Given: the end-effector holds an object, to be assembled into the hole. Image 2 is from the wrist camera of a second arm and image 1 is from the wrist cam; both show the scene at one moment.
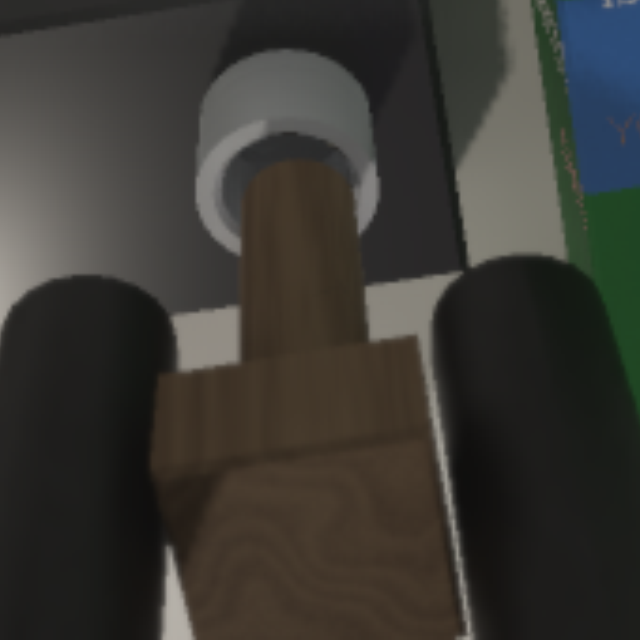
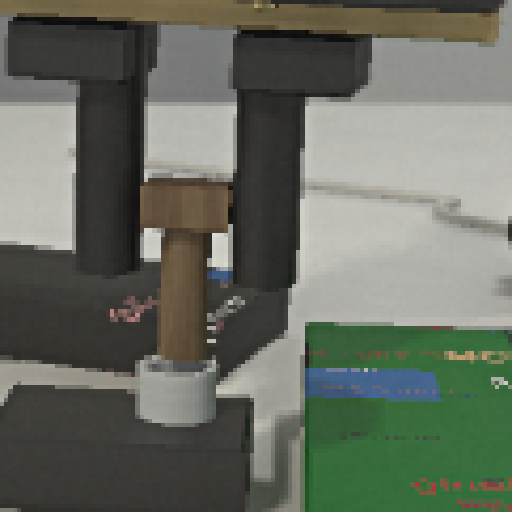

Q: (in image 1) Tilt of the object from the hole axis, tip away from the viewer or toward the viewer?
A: away
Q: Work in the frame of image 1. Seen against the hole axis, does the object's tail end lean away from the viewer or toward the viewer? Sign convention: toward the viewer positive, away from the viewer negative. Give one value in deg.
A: 3
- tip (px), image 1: [298, 208]
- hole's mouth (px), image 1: [287, 193]
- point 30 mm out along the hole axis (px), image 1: [296, 494]
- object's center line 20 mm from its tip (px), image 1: [306, 383]
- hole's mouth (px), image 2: [177, 365]
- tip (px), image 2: [181, 356]
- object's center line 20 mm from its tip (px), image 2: [185, 256]
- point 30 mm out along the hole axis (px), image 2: [180, 216]
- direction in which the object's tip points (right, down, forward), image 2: [-0.06, 1.00, 0.04]
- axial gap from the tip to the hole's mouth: 2.0 mm
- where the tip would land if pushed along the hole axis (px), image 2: [181, 365]
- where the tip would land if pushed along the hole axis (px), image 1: [297, 192]
